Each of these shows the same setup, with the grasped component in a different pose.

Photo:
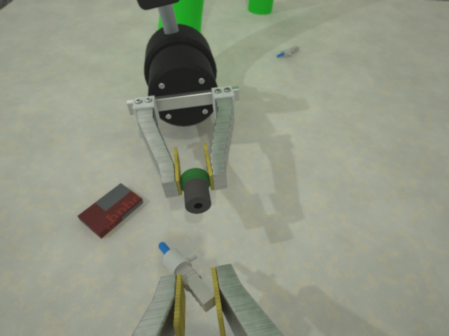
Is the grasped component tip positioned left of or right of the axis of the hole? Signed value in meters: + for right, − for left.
-0.023
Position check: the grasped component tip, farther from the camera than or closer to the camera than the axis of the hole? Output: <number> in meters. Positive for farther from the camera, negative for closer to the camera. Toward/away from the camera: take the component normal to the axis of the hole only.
0.022
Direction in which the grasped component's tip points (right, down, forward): [-0.58, -0.28, 0.76]

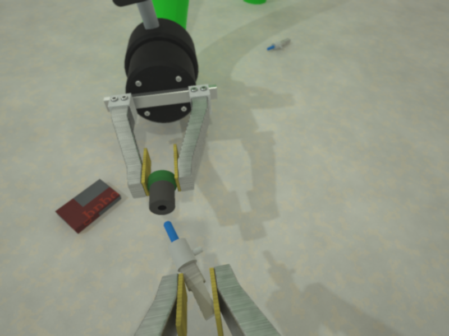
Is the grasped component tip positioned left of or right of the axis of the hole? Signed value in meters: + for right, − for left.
0.003
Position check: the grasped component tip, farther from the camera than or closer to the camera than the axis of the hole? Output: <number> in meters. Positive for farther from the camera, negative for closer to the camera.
-0.002
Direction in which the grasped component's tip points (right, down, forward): [-0.49, -0.70, 0.52]

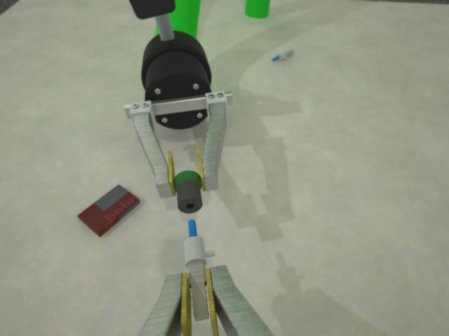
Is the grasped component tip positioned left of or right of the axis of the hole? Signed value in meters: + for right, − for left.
0.000
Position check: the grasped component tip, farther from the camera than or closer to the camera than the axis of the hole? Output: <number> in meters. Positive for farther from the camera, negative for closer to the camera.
0.000
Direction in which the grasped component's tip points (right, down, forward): [-0.17, -0.67, 0.73]

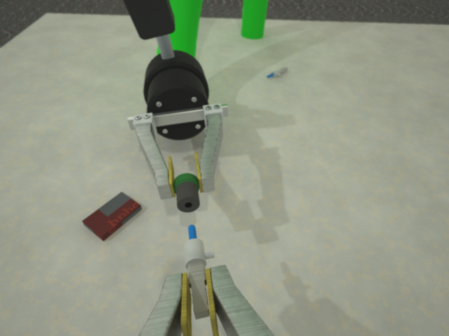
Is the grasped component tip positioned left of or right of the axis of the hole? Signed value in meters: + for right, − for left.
0.001
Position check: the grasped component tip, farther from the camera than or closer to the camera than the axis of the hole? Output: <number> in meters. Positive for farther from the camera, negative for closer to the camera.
-0.004
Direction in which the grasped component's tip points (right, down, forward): [-0.18, -0.55, 0.81]

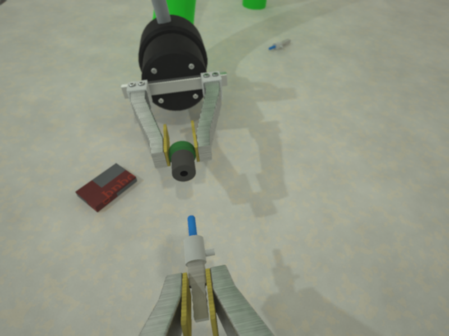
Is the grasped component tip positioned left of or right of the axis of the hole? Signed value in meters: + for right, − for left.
0.002
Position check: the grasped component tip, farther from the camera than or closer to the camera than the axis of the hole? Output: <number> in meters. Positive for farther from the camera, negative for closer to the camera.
0.006
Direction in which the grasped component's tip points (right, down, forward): [-0.17, -0.76, 0.62]

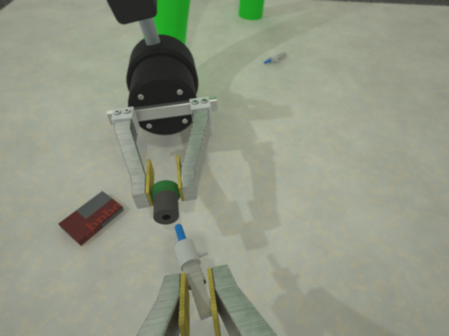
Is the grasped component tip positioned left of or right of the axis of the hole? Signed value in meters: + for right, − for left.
0.007
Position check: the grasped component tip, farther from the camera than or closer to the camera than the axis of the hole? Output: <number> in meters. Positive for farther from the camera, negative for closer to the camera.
-0.001
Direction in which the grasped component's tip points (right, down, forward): [-0.36, -0.60, 0.72]

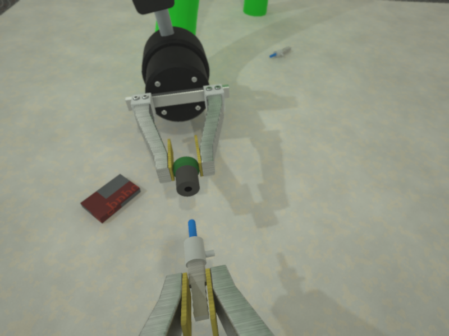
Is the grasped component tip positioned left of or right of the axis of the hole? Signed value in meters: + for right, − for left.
0.000
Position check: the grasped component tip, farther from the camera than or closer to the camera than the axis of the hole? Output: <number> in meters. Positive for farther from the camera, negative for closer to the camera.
0.000
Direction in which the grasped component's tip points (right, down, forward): [-0.17, -0.67, 0.72]
